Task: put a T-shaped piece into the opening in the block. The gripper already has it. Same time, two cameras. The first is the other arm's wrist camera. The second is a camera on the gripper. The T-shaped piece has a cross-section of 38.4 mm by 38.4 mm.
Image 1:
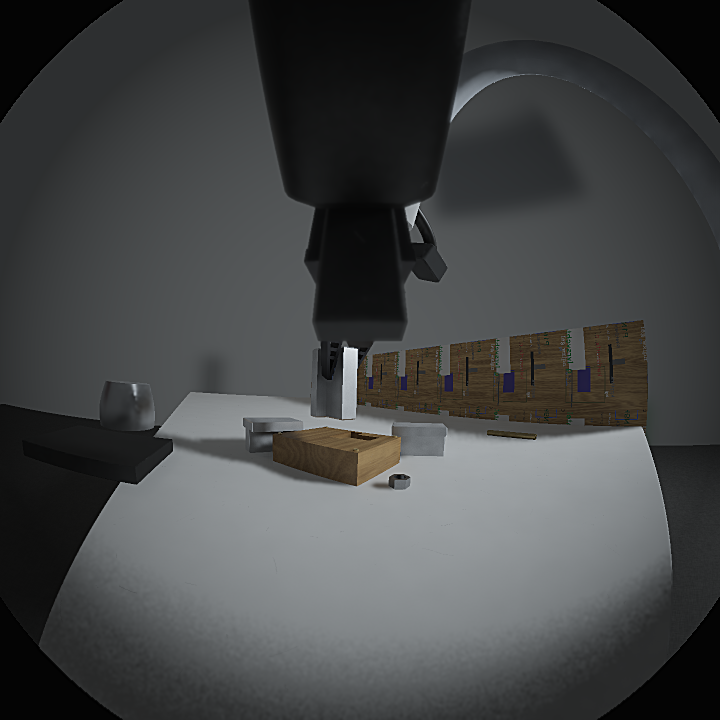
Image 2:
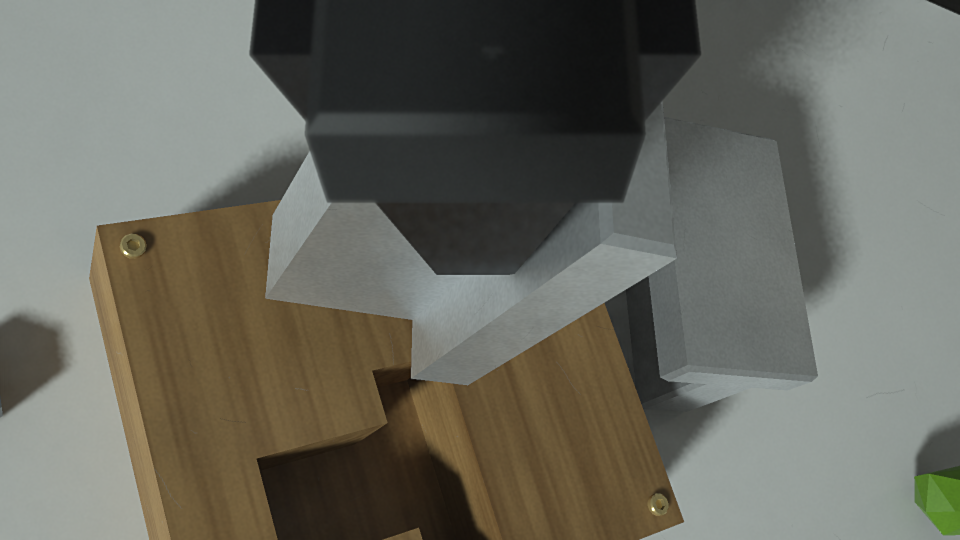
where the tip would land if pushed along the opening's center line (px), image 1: (336, 441)
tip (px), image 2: (370, 275)
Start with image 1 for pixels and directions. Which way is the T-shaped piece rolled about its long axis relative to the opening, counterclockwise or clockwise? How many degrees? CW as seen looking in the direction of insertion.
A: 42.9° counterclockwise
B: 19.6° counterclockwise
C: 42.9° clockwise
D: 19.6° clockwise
D
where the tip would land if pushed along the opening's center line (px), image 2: (336, 313)
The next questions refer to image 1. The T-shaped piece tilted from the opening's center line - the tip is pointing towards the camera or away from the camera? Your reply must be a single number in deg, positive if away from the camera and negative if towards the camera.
-0.5
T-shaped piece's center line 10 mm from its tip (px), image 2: (388, 255)
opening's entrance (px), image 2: (378, 481)
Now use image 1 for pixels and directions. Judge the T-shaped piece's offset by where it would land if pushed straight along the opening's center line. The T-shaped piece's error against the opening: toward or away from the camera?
Toward
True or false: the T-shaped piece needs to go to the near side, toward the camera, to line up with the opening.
False
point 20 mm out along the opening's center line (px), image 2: (413, 464)
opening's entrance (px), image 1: (356, 436)
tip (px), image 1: (337, 417)
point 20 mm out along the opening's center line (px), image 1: (357, 418)
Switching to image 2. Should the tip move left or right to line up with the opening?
right
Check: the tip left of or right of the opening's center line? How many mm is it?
10.4 mm left
